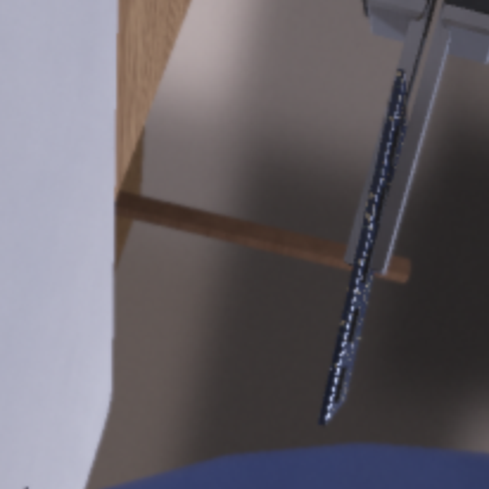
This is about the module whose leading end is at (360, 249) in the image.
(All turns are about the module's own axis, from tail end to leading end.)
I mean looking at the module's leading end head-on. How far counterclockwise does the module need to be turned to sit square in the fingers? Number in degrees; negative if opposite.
-3
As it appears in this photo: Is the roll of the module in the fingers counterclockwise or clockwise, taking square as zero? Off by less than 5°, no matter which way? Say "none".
none
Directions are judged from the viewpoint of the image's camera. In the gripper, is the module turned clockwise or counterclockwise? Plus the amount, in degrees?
Counterclockwise, 3°
